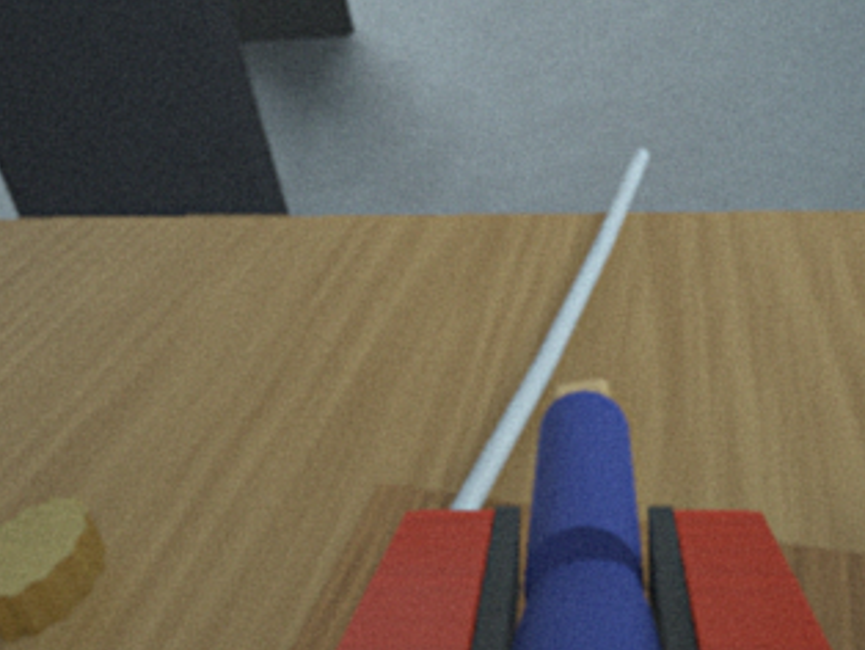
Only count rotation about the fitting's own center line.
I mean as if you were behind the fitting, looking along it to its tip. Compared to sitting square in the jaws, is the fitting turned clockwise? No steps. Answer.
no
